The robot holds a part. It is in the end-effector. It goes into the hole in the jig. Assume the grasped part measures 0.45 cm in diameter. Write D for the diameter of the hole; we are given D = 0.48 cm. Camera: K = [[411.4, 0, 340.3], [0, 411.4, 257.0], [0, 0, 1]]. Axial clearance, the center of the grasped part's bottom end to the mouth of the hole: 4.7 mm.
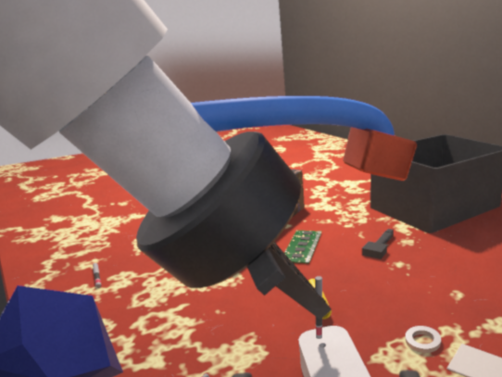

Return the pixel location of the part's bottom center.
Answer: (319, 337)

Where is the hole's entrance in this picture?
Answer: (322, 345)

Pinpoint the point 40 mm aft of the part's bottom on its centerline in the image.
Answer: (318, 288)

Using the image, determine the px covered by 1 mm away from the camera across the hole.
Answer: 1.0

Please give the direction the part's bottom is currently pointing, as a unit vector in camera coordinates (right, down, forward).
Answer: [-0.02, 0.87, 0.50]

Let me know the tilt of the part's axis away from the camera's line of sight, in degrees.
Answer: 49°

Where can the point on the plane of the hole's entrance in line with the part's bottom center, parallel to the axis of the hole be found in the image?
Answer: (319, 342)

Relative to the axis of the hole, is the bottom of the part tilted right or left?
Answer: Left

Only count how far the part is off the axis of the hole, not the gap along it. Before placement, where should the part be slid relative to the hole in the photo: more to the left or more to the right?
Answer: It should be slid more to the right.

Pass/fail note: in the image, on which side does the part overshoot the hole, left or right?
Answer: Left

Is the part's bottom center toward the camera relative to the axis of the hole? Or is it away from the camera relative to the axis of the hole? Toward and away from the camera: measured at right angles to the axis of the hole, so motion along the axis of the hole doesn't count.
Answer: Away

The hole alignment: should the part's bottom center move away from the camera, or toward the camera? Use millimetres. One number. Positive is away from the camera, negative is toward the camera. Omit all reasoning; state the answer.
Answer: -2.7
